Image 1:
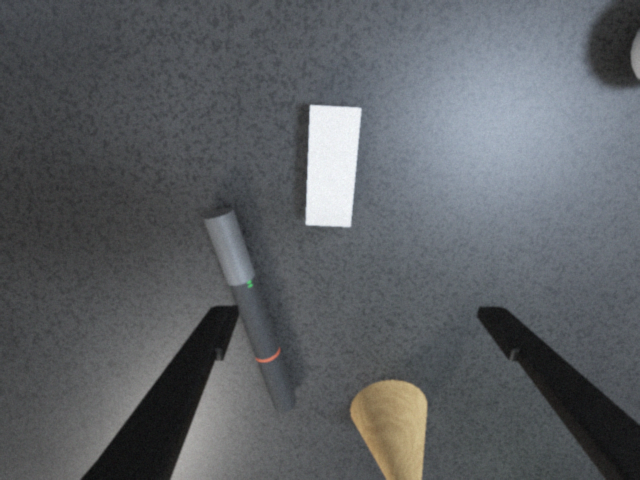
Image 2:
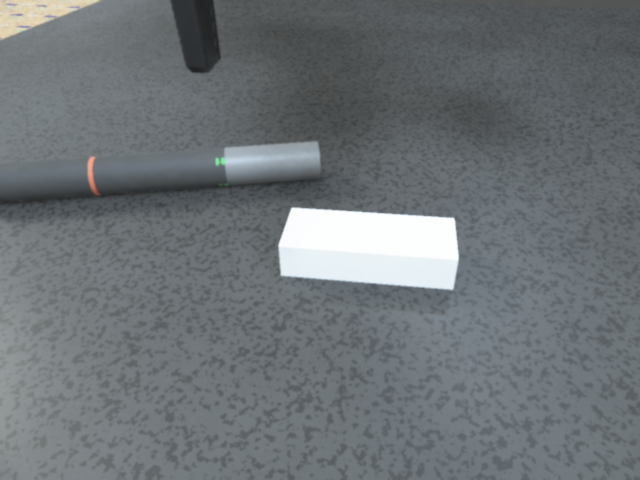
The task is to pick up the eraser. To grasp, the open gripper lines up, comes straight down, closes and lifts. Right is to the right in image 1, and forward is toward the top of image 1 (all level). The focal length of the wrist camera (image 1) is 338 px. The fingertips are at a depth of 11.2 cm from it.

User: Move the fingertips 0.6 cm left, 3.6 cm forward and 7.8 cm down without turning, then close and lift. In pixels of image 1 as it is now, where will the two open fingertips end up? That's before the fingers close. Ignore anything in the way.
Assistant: [253, 158] and [410, 160]

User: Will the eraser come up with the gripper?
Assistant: Yes

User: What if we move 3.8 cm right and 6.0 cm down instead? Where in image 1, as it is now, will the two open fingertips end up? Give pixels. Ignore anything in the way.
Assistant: [341, 238] and [499, 239]

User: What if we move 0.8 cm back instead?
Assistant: [241, 328] and [473, 329]
